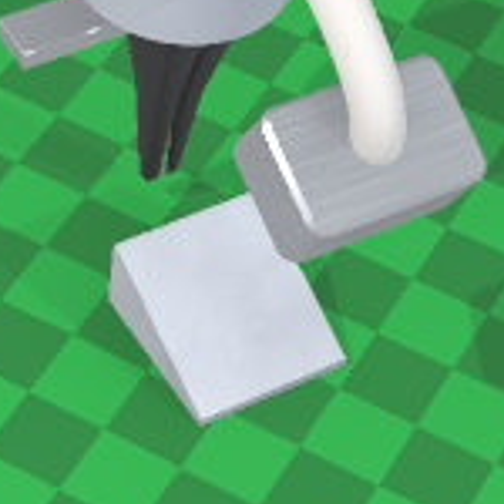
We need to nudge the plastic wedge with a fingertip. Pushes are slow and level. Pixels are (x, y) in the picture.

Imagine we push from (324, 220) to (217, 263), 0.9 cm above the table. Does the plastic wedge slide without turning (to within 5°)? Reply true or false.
false
